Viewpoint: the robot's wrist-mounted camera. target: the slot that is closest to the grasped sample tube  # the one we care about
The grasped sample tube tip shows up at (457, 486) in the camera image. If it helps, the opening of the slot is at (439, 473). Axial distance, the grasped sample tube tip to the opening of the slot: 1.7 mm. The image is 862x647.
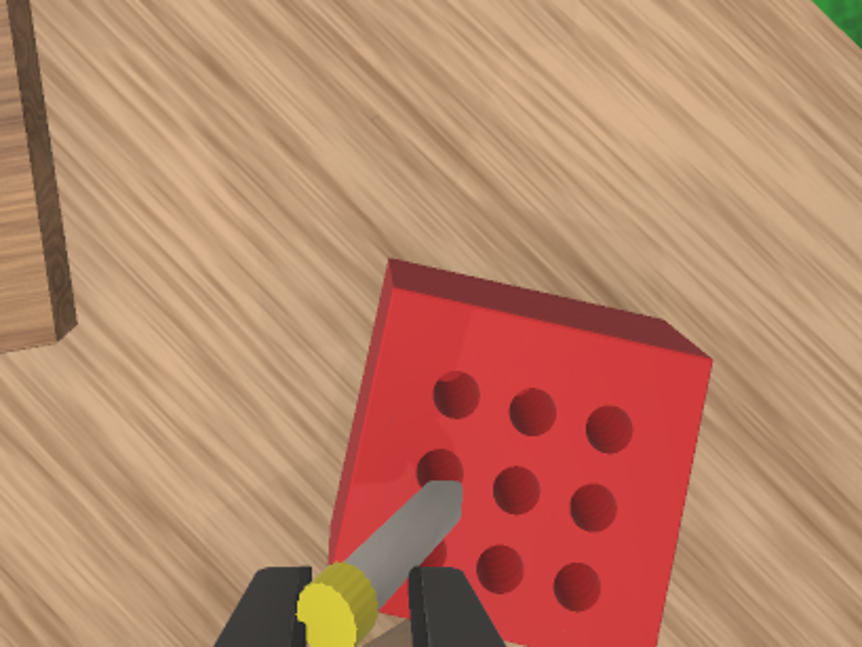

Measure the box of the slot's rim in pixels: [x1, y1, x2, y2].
[416, 448, 463, 497]
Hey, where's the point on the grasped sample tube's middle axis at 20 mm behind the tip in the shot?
(409, 535)
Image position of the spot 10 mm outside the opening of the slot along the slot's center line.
(445, 498)
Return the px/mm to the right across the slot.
5.2
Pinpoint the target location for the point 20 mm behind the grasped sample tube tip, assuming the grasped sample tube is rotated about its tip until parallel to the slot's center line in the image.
(471, 544)
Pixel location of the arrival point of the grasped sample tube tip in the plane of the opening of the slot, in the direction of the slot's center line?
(456, 482)
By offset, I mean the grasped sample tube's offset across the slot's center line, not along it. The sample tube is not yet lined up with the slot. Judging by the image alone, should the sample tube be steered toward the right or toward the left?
Toward the left
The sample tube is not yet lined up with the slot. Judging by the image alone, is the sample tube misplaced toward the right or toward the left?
Toward the right
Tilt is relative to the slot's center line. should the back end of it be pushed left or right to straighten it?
right
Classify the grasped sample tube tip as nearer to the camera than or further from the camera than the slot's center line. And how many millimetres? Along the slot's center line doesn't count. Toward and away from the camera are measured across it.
2.4 mm further
